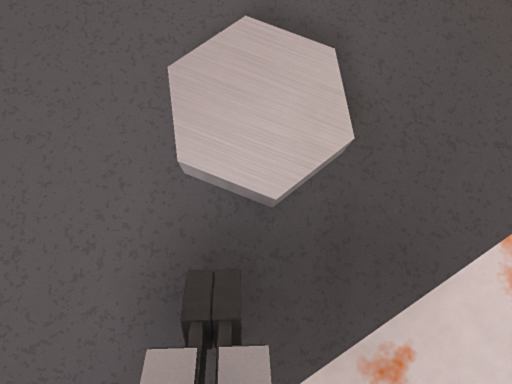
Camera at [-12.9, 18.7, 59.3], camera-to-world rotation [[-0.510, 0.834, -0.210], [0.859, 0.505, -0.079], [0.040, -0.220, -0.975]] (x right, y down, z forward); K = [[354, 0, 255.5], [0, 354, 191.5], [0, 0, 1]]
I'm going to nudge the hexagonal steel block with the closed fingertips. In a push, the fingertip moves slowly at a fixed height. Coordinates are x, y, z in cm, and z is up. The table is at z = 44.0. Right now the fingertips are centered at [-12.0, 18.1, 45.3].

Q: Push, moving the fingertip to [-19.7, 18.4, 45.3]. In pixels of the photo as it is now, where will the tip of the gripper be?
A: [319, 127]

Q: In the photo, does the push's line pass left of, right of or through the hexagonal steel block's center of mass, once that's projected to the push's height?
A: Right of it

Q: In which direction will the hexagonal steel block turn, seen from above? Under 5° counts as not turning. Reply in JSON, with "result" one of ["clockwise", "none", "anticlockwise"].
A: {"result": "anticlockwise"}
